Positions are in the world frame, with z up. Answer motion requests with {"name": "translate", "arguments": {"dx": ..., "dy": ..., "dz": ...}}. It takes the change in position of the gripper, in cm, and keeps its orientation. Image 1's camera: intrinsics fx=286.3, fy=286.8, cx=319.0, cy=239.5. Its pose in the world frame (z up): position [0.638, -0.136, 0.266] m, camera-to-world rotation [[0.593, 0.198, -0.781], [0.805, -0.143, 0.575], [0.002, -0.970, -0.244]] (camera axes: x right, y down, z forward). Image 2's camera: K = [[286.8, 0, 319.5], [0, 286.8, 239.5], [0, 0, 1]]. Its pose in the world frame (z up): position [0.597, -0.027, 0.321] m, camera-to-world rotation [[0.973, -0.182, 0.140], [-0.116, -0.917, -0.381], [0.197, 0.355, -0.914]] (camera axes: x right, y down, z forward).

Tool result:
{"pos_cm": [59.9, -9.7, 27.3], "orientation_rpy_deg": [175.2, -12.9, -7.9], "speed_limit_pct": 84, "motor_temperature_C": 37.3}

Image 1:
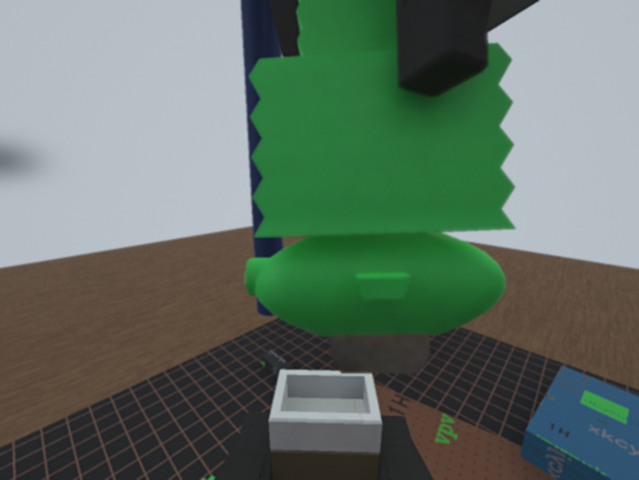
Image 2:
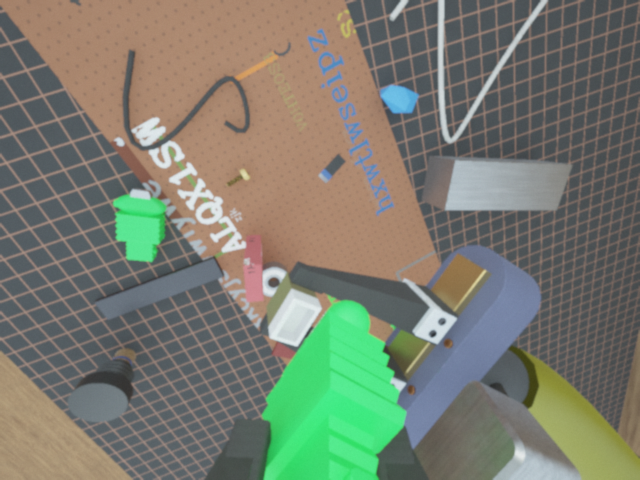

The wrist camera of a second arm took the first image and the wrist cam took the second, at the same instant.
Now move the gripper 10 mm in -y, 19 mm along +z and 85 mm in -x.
{"name": "translate", "arguments": {"dx": -8.5, "dy": -1.0, "dz": 1.9}}
